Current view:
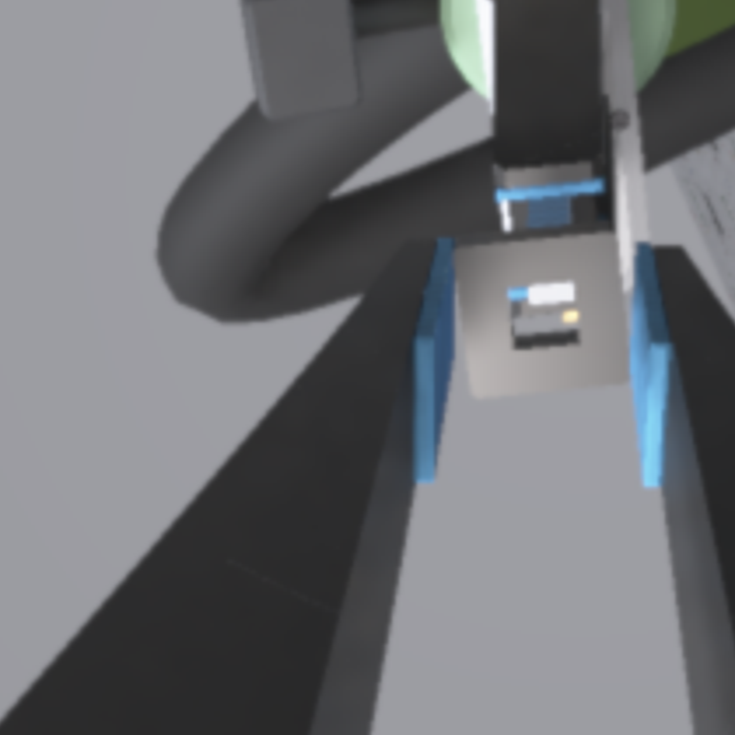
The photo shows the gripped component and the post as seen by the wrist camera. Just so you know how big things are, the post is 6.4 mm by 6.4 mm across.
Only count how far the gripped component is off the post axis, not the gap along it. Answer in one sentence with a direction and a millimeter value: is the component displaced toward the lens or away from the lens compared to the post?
It is displaced 6.4 mm toward the lens.

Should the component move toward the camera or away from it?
away

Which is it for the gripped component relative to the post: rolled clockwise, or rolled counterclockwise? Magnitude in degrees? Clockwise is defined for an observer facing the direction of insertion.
0°

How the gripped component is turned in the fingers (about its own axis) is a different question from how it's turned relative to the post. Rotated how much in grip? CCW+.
+7°
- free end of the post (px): (549, 281)
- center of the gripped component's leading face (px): (543, 301)
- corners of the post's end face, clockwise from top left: (524, 262), (570, 257), (574, 300), (529, 304)
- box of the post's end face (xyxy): [524, 257, 574, 304]
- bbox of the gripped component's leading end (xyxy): [454, 218, 630, 382]
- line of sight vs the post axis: 22°
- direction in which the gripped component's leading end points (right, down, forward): [-0.02, -0.30, 0.95]
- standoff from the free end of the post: 22.9 mm
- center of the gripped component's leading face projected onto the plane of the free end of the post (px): (545, 238)
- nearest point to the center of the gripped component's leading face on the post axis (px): (548, 349)
